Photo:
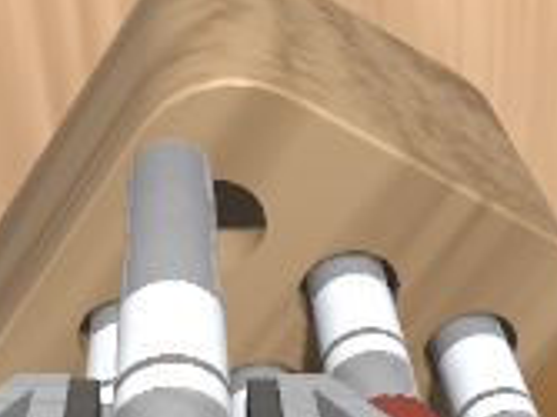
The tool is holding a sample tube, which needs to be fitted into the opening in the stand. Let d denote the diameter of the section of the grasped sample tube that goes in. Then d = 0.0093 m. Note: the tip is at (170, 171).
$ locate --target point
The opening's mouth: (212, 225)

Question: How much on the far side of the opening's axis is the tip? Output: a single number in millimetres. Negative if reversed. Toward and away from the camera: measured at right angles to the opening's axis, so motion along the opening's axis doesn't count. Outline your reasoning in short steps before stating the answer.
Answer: Tip at (170, 171), opening at (212, 225)
Gap along the axis ≈ 0.2 mm
Pushed straight in, it lands at (170, 171)
Its miss has a component of 56.0 px toward the camera
Scale that way ≈ 7.6 px/mm
Offset = 56.0 / 7.6 = 7.4 mm
Answer: -7.4

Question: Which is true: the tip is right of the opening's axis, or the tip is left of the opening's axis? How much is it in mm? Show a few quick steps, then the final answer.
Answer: Tip at (170, 171), opening at (212, 225)
Gap along the axis ≈ 0.2 mm
Pushed straight in, it lands at (170, 171)
Its miss has a component of 40.4 px left
Scale that way ≈ 8.92 px/mm
Offset = 40.4 / 8.92 = 4.5 mm
Answer: Left, 4.5 mm

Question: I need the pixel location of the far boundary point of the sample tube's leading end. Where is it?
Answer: (171, 204)

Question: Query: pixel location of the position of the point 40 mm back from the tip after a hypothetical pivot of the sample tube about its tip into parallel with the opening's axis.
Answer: (169, 415)

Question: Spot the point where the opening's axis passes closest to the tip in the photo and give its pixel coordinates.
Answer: (212, 226)

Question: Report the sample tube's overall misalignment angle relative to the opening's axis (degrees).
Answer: 1°
